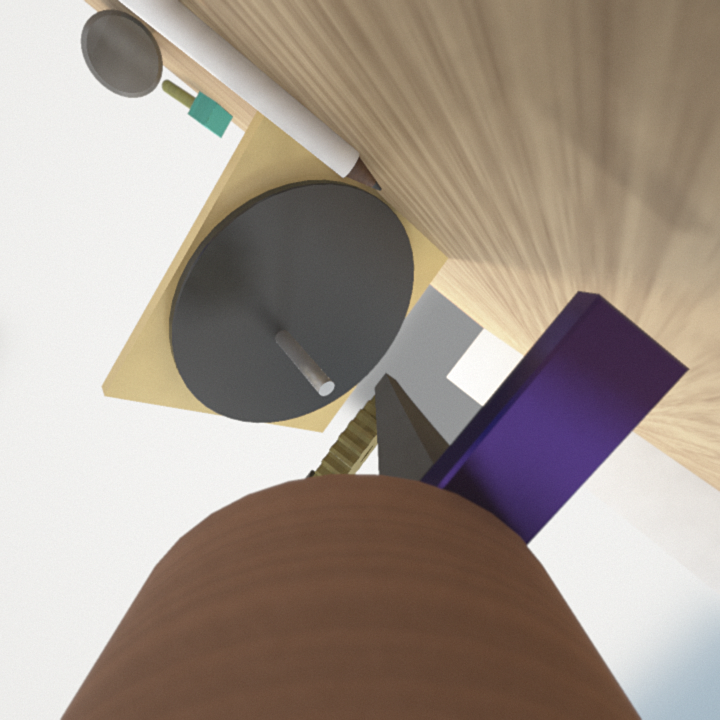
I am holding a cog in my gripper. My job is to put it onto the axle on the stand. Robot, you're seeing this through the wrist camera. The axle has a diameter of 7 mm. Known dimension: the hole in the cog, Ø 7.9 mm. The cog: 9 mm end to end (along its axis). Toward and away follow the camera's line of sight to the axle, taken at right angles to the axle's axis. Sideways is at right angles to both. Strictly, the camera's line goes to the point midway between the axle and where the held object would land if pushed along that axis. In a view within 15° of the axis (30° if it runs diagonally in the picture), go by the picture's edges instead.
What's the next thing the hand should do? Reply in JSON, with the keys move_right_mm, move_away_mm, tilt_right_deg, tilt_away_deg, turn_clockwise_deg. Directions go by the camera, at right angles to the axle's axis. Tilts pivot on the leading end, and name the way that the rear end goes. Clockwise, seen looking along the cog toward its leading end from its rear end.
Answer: {"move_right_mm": 5.7, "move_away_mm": 5.2, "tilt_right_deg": -12, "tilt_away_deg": -25, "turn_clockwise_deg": 0}
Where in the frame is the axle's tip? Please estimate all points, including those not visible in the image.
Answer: x=326, y=388
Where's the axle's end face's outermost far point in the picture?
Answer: x=330, y=393
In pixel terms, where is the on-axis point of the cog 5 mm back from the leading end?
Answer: x=358, y=446
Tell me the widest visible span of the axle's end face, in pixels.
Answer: 18 px
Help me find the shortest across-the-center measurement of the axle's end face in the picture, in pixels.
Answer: 11 px
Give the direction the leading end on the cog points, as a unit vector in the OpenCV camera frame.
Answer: [-0.79, -0.58, 0.20]
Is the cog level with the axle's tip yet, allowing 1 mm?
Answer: no
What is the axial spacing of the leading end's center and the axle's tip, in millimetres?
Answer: 26.8 mm
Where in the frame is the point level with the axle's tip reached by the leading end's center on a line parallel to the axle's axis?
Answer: x=310, y=391
